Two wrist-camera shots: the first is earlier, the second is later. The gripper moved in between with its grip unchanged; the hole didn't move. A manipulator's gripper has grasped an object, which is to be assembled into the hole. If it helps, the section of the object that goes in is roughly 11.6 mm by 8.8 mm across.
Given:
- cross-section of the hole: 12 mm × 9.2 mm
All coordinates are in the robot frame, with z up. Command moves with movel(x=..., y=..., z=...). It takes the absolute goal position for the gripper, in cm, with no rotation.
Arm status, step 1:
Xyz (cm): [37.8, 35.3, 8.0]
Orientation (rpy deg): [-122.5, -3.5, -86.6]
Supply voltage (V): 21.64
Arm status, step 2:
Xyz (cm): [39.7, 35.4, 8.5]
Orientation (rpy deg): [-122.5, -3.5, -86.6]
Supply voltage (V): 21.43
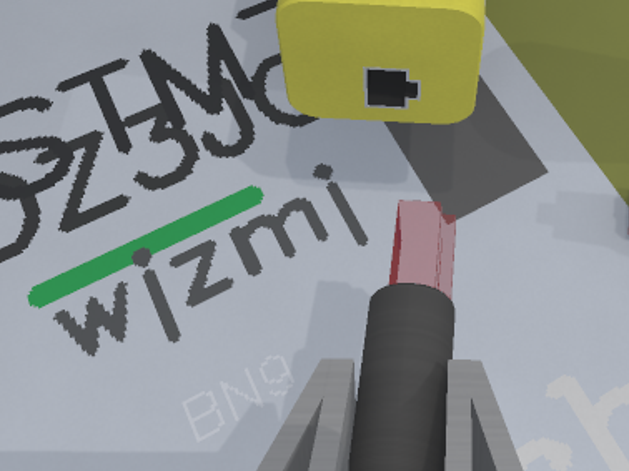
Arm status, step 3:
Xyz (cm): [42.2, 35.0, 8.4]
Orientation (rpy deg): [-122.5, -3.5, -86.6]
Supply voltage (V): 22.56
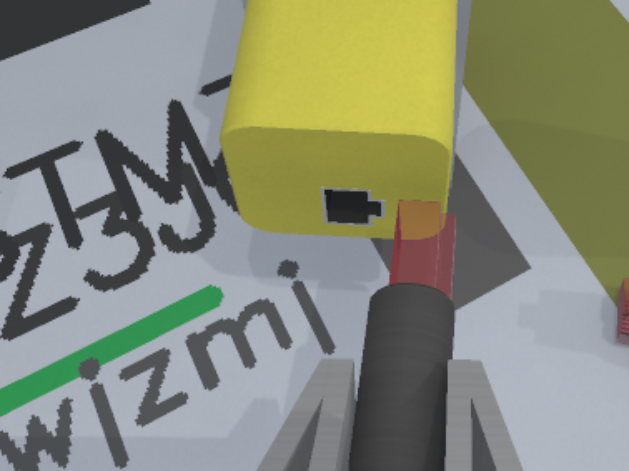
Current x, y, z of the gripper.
[42.2, 35.0, 8.4]
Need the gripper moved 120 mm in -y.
movel(x=42.2, y=23.0, z=8.4)
